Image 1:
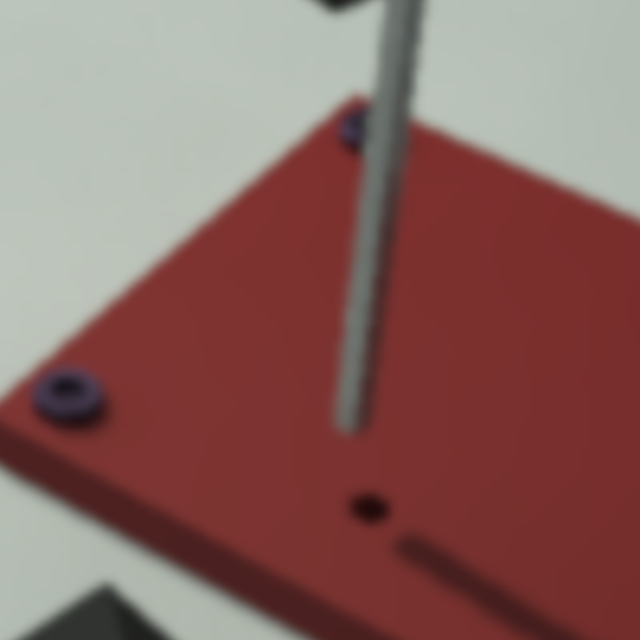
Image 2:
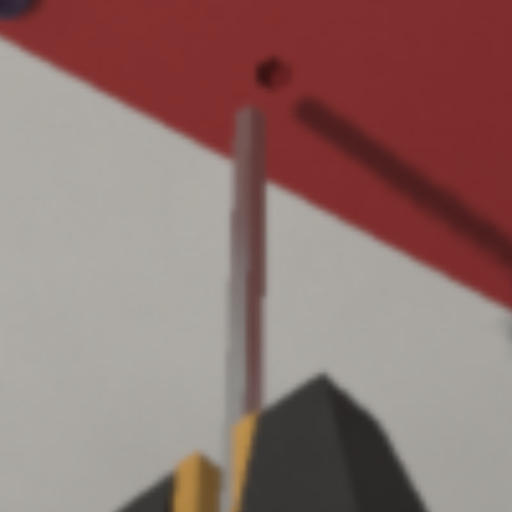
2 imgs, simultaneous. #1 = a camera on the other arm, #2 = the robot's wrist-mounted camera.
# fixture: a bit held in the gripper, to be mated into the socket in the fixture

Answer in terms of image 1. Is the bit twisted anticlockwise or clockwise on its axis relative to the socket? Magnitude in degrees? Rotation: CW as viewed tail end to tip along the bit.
Hard to tell from this view: somewhere between 3° clockwise and 37° anticlockwise. A closer look or another angle would help.
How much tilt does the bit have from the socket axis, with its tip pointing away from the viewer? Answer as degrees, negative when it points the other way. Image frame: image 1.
1
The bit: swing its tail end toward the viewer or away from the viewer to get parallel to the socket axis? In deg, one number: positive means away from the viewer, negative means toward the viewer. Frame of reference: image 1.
1
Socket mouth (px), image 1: (369, 508)
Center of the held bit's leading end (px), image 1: (352, 423)
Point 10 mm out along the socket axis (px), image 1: (381, 424)
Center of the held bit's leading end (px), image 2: (250, 119)
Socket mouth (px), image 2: (273, 74)
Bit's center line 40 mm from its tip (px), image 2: (244, 391)
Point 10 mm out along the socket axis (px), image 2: (274, 124)
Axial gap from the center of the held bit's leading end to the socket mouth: 9.6 mm
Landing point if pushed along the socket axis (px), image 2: (251, 71)
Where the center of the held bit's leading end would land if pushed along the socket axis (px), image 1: (342, 503)
